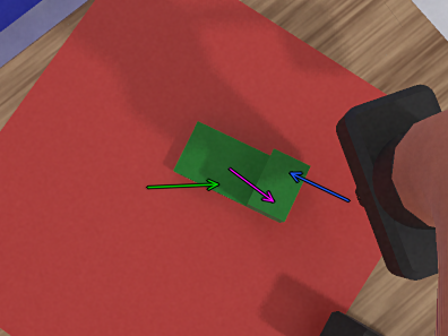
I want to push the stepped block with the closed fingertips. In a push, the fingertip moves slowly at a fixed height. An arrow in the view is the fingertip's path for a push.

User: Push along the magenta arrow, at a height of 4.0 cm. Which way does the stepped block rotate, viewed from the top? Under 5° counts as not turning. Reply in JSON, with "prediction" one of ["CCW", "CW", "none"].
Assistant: {"prediction": "CCW"}
